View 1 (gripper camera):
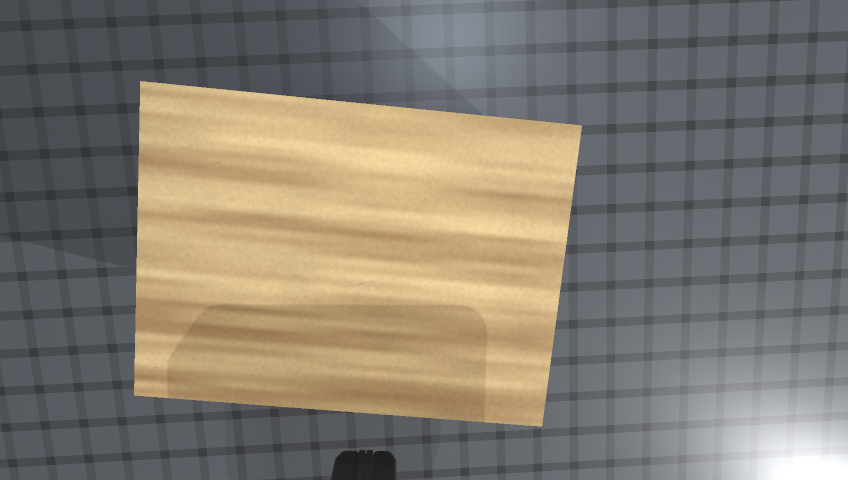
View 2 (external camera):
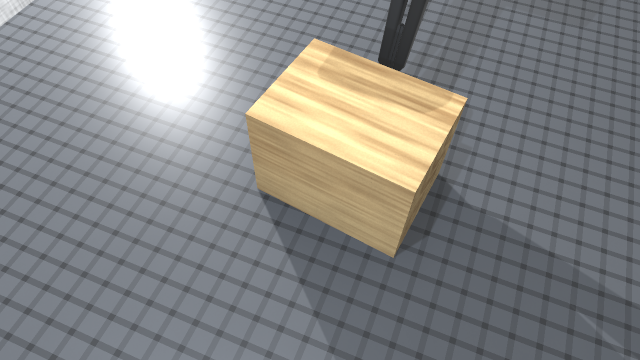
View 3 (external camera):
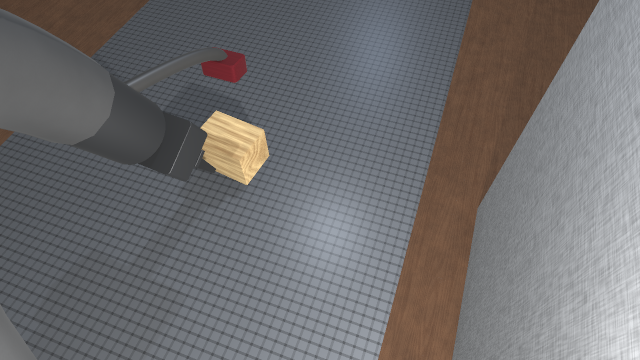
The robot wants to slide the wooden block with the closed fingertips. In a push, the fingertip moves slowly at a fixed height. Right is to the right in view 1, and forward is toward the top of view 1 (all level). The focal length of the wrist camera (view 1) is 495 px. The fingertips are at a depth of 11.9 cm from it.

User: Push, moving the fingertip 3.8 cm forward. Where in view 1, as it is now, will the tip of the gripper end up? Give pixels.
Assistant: (365, 306)

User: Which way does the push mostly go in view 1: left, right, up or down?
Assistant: up

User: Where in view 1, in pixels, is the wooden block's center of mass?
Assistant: (366, 242)

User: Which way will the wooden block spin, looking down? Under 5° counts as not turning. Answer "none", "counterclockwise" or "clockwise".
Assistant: none
